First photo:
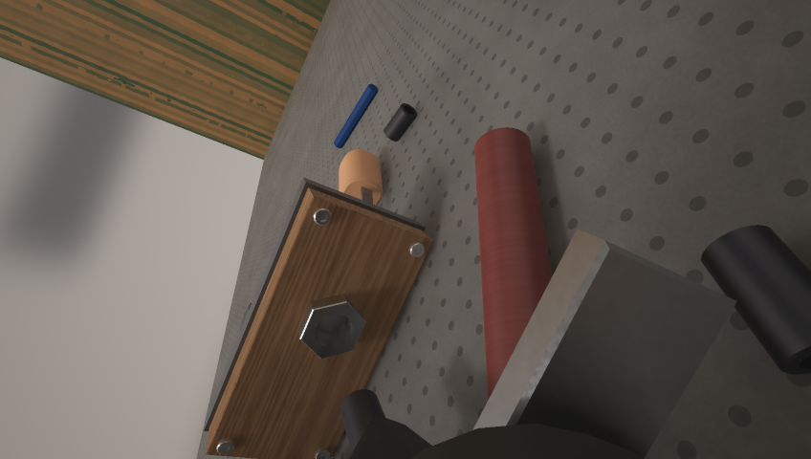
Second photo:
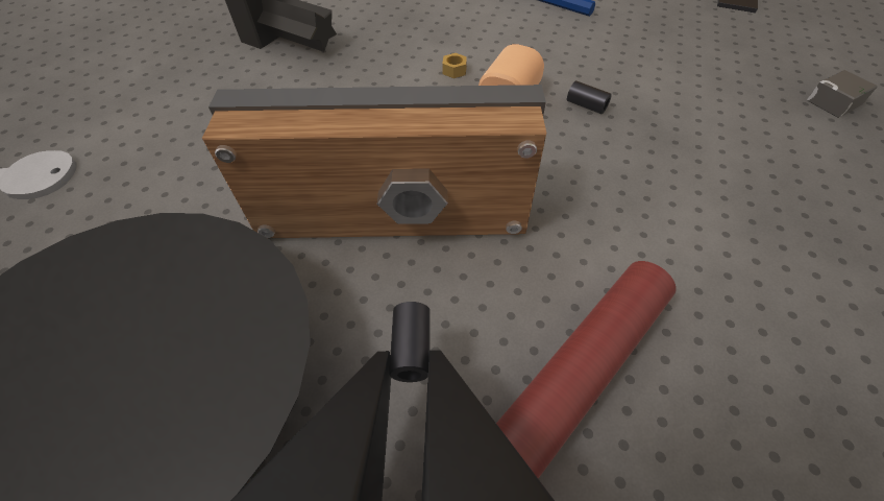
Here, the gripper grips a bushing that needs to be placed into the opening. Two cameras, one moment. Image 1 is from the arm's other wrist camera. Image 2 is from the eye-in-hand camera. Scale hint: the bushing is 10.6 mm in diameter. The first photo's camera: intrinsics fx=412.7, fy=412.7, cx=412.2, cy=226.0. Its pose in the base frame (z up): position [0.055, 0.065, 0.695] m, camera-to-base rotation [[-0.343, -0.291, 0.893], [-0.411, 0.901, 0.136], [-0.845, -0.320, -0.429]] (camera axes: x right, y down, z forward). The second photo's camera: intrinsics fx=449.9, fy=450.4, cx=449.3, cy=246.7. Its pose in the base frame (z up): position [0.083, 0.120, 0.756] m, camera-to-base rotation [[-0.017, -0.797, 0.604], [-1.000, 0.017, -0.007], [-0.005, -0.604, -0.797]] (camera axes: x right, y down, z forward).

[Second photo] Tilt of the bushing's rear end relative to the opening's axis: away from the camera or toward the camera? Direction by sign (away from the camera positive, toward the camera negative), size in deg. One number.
0
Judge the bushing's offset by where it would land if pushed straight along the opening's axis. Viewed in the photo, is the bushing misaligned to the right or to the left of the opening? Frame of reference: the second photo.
Right
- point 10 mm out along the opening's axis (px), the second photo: (411, 227)
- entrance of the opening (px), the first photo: (334, 331)
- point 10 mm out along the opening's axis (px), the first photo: (339, 346)
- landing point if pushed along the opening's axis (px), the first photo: (333, 327)
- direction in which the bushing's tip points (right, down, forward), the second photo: [-0.02, -0.80, 0.60]
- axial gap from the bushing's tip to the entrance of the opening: 42 mm
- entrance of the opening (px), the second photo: (412, 204)
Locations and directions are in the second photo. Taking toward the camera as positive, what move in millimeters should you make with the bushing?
-1 mm
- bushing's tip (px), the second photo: (411, 310)
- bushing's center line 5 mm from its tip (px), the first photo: (363, 418)
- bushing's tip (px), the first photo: (359, 405)
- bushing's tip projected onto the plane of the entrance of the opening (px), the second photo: (415, 203)
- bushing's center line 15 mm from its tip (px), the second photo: (409, 360)
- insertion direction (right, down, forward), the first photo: [-0.34, -0.29, 0.89]
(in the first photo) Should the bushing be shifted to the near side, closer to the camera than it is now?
No
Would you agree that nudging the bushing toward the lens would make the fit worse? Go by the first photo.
Yes
